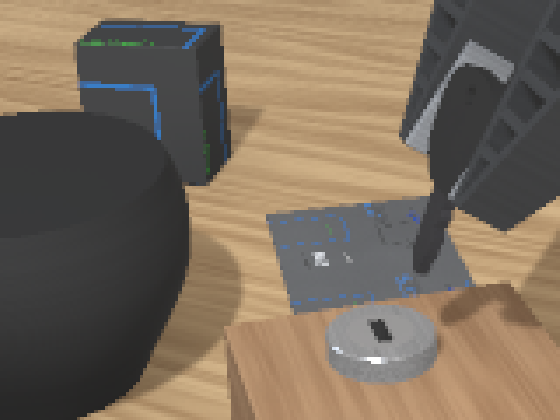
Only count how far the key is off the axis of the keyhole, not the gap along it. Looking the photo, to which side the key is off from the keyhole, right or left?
Right

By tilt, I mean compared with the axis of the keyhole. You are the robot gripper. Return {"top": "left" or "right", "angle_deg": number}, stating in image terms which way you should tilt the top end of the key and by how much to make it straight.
{"top": "left", "angle_deg": 19}

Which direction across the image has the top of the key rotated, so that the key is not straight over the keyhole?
Right

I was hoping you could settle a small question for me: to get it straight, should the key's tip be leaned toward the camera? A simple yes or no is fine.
No

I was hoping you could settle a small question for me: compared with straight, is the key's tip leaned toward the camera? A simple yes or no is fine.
Yes

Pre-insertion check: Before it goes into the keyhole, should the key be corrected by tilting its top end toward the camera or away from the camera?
Its top end should be tilted 7° toward the camera.

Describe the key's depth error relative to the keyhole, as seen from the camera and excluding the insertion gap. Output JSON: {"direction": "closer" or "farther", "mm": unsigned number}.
{"direction": "closer", "mm": 3}
